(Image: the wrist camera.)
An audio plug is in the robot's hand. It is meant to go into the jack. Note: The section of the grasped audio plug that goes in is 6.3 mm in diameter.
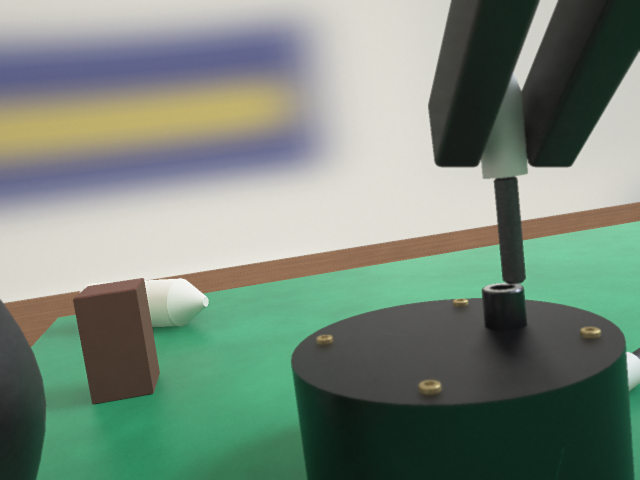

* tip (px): (514, 282)
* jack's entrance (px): (502, 287)
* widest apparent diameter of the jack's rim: 26 px
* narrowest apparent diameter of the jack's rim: 6 px
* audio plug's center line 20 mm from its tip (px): (508, 212)
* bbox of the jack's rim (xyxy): [489, 284, 515, 290]
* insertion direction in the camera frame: [0.13, 0.98, 0.13]
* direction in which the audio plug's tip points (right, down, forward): [0.13, 0.98, 0.13]
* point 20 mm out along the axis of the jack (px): (496, 217)
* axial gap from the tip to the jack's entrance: 1.1 mm
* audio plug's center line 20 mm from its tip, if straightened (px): (508, 212)
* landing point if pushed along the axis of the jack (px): (514, 286)
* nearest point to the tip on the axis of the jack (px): (502, 283)
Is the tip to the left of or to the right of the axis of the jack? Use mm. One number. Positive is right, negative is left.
3.3
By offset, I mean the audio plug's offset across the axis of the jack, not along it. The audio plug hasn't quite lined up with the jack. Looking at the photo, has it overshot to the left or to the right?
It has overshot to the right.
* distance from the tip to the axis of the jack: 3.4 mm
